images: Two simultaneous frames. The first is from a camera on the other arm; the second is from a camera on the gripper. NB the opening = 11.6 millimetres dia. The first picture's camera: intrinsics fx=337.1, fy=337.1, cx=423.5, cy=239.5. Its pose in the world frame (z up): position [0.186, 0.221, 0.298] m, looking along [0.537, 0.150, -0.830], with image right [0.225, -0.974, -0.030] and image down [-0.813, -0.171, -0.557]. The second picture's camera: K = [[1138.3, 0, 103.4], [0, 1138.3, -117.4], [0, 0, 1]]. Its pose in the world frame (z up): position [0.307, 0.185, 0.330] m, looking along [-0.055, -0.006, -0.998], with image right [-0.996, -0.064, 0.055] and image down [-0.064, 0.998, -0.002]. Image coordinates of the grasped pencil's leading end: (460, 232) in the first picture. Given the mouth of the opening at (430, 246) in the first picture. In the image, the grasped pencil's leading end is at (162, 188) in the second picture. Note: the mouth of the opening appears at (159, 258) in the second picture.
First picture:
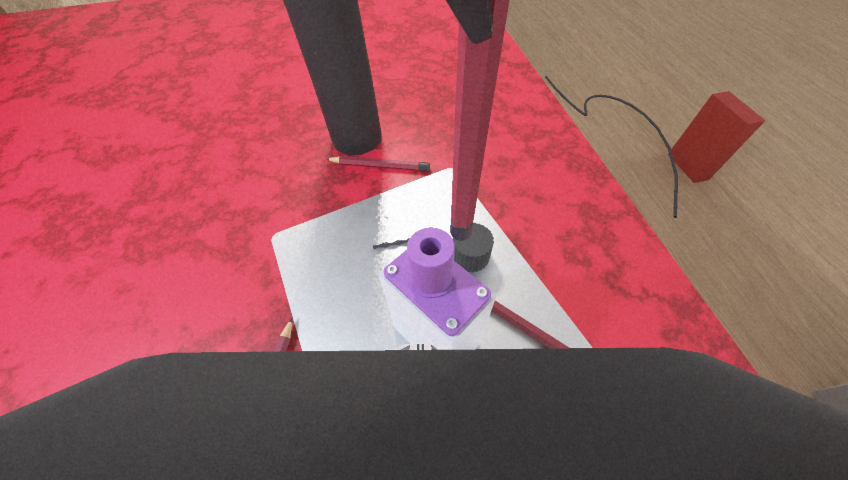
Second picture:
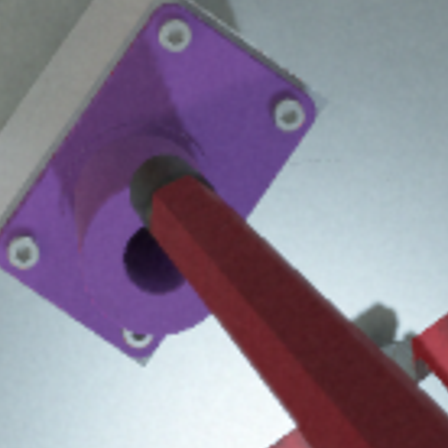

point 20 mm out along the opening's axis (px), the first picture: (430, 224)
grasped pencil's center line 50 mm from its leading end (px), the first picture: (467, 169)
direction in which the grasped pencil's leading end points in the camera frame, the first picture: [0.05, 0.45, 0.89]
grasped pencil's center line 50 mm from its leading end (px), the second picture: (269, 308)
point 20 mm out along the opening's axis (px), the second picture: (173, 302)
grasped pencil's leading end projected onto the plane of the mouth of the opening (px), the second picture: (153, 164)
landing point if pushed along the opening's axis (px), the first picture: (459, 247)
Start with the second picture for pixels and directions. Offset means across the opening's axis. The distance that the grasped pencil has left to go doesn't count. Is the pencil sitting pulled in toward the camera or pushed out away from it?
Pulled in toward the camera, 14.9 mm.
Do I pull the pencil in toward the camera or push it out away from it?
Push it out away from the camera, 14.9 mm.
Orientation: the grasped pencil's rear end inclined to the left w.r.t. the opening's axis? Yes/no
no
